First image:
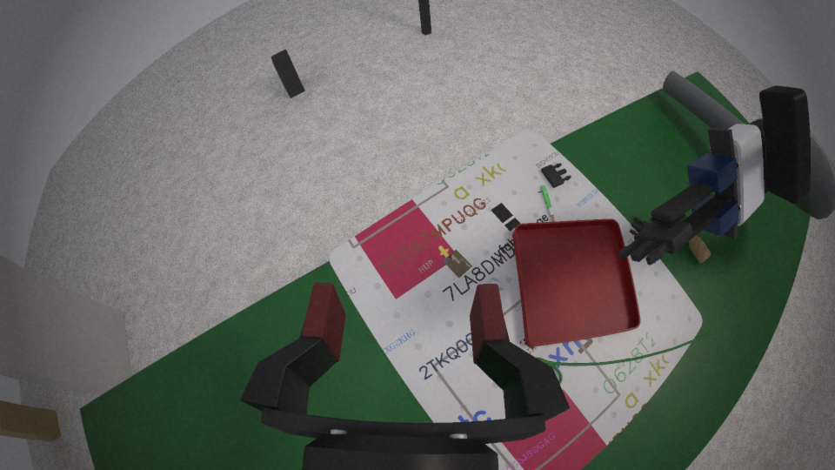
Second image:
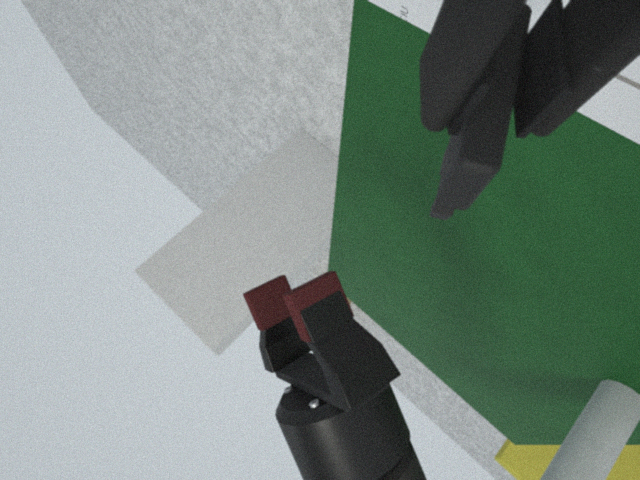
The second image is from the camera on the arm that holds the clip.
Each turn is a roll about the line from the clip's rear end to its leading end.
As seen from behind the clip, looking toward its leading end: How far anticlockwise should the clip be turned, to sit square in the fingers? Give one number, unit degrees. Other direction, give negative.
14

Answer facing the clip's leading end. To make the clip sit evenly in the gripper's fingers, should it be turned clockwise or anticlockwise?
Clockwise
